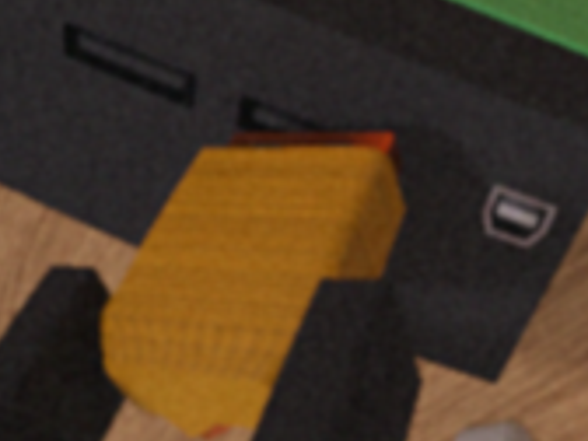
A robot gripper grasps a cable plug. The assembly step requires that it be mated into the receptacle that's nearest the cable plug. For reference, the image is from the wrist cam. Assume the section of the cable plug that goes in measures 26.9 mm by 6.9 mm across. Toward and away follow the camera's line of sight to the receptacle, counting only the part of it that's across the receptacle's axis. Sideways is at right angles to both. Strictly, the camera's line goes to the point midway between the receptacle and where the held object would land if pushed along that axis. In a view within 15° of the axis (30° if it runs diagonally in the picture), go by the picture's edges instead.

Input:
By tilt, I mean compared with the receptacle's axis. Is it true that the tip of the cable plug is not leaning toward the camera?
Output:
No

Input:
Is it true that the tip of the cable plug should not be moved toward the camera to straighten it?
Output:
Yes

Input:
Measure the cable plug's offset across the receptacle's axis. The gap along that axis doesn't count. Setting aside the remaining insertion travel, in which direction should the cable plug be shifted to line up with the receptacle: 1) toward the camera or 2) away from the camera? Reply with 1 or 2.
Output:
2

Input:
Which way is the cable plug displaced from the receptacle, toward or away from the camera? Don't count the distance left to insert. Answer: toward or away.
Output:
toward

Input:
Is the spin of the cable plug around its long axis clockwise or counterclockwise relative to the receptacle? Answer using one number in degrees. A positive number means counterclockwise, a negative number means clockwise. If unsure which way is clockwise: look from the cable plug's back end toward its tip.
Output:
26
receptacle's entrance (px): (313, 140)
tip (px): (315, 150)
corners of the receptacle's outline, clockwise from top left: (240, 91), (397, 154), (386, 188), (234, 127)
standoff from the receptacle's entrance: 7.6 mm
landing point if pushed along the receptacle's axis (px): (332, 122)
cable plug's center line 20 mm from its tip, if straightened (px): (265, 239)
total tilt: 5°
